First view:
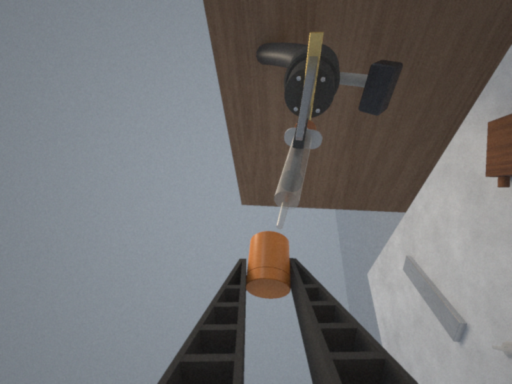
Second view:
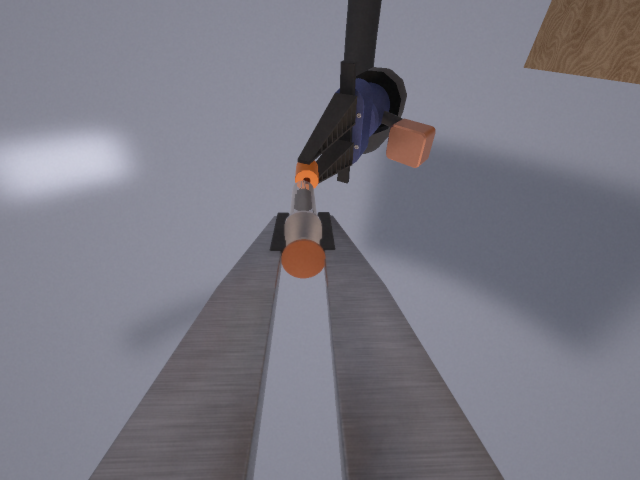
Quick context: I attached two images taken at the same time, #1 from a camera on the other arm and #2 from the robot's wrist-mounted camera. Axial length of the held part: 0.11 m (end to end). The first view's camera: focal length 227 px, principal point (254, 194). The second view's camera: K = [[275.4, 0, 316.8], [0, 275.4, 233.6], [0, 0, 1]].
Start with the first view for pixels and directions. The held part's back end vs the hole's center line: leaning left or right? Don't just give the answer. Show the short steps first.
Leading end at (279, 227)
50 mm back along its center line: (294, 171)
If it were straight, that would be at (279, 171)
The difference has a component of 14.5 px right
At about 1.44 px/mm, that's 14.5 / 1.44 = 10.1 mm
Its back end leans asin(10.1 / 50) = 12° that way, so its leading end points left
Answer: Right
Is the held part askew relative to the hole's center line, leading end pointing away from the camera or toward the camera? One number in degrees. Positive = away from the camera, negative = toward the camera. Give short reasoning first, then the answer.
Leading end at (279, 227)
50 mm back along its center line: (294, 171)
If it were straight, that would be at (279, 171)
The difference has a component of 1.3 px toward the camera
At about 1.14 px/mm, that's 1.3 / 1.14 = 1.1 mm
Its back end leans asin(1.1 / 50) = 1° that way, so its leading end points away from the camera
Answer: 1
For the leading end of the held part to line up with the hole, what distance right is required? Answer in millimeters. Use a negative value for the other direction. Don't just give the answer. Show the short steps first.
Leading end at (279, 227), hole at (269, 242)
Gap along the axis ≈ 12.1 mm
Pushed straight in, it lands at (279, 245)
Its miss has a component of 9.8 px right
Scale that way ≈ 1.99 px/mm
Offset = 9.8 / 1.99 = 4.9 mm
Answer: -4.9
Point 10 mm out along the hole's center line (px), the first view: (270, 226)
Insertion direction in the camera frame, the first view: [-0.08, 0.68, -0.73]
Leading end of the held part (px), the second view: (303, 182)
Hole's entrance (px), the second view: (306, 180)
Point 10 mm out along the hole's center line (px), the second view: (306, 186)
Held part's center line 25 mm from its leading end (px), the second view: (303, 193)
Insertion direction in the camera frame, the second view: [-0.02, -0.63, 0.78]
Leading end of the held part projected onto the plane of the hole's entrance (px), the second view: (303, 175)
